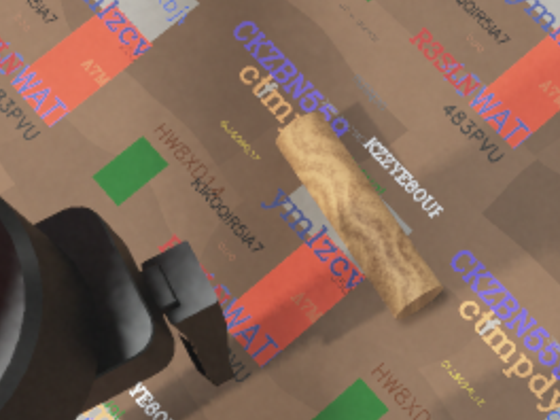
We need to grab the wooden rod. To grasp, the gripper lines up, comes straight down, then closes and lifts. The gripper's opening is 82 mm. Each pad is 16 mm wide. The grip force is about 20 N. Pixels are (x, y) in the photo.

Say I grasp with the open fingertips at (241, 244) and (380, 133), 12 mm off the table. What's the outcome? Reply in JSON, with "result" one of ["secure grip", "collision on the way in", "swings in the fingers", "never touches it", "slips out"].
{"result": "secure grip"}
